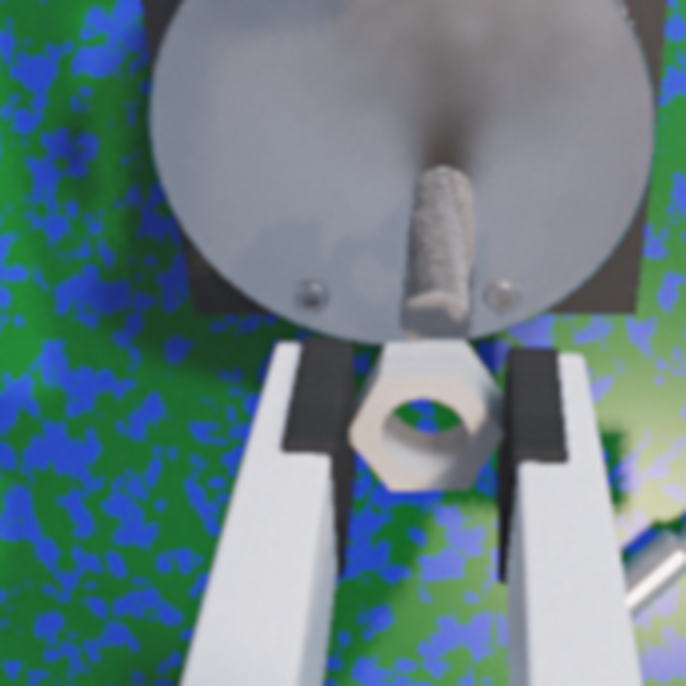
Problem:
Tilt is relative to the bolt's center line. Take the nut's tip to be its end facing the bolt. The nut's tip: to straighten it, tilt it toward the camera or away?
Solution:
Toward, by 9.1°.
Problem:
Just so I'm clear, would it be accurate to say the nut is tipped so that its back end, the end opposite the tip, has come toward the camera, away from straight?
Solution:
Yes
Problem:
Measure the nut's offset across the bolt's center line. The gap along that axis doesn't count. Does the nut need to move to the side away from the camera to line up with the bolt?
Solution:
No
